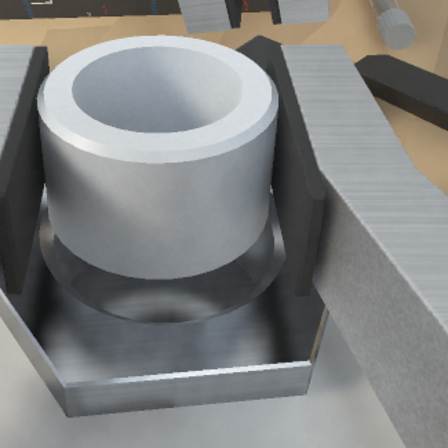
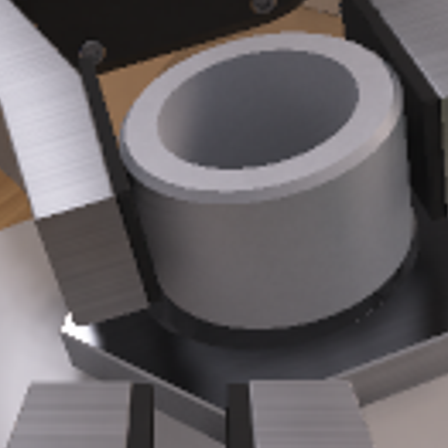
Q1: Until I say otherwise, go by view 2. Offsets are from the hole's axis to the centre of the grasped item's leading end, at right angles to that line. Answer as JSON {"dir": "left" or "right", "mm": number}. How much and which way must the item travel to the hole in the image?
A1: {"dir": "left", "mm": 1.2}
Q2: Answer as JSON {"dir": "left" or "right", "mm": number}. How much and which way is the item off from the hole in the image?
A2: {"dir": "right", "mm": 1.2}
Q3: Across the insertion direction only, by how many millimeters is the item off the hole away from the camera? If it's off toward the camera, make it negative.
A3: -2.0 mm
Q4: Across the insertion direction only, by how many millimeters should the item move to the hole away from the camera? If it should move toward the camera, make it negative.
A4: +2.0 mm
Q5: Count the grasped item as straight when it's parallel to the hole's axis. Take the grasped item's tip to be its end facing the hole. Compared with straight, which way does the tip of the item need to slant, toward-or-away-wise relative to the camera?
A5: Toward the camera
